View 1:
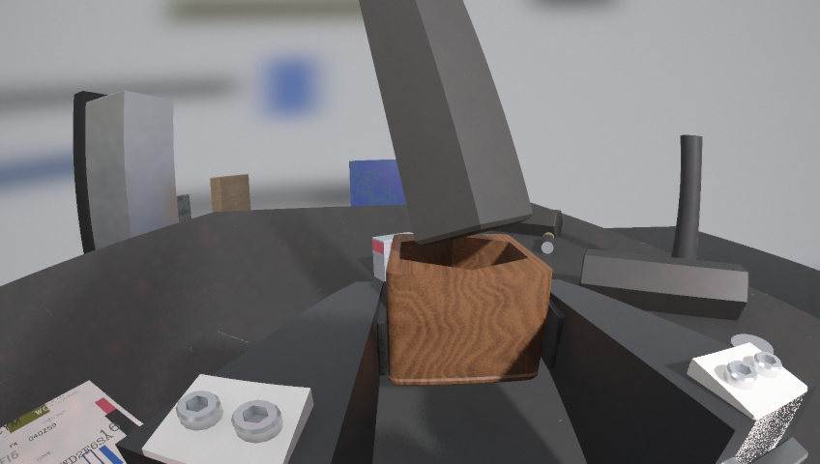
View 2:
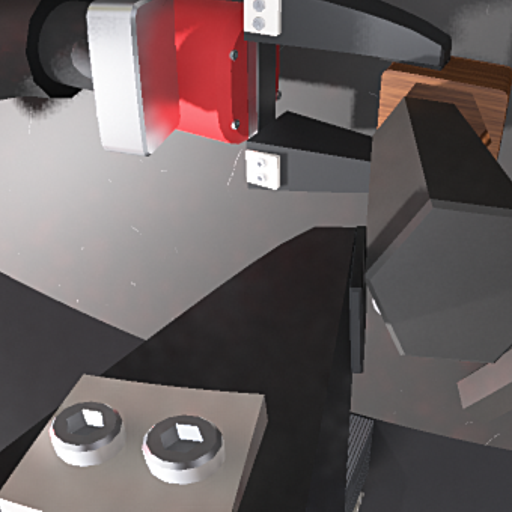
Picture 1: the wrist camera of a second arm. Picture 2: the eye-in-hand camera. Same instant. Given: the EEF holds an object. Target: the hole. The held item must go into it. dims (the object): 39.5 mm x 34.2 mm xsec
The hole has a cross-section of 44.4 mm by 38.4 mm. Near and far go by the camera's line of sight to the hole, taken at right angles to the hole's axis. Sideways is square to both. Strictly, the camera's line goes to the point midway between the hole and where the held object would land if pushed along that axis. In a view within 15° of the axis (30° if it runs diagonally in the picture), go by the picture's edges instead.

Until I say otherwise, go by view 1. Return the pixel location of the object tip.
(472, 233)

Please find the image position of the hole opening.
(460, 249)

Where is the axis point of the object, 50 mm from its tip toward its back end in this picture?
(433, 85)

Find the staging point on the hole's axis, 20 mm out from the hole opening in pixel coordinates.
(462, 186)

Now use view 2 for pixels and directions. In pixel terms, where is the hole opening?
(438, 131)

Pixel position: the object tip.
(422, 141)

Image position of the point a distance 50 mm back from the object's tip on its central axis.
(433, 178)

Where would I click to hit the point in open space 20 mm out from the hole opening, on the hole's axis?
(427, 152)

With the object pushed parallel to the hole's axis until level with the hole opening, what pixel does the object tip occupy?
(425, 135)

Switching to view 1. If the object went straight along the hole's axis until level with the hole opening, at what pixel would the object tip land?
(471, 253)

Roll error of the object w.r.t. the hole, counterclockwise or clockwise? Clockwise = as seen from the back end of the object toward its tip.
Clockwise

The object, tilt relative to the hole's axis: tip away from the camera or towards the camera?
Towards

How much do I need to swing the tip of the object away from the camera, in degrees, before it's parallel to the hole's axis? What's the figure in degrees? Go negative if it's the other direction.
13

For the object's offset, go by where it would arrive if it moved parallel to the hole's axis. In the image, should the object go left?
Yes

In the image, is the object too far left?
No

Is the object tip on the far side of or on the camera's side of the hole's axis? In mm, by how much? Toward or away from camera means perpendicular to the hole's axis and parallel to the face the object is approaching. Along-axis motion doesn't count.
Camera's side, 4 mm

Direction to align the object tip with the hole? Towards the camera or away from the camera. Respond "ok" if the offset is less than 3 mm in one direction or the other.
Away

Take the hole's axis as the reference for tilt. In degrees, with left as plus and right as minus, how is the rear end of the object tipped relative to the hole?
+15°

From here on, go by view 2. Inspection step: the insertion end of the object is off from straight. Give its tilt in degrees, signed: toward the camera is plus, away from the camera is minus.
-17°

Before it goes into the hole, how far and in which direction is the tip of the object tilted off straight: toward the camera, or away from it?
17° away from the camera

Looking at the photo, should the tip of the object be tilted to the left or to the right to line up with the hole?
To the right.

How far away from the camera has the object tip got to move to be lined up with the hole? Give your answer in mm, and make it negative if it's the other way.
-4

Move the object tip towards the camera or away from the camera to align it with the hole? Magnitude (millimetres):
Towards, 4 mm
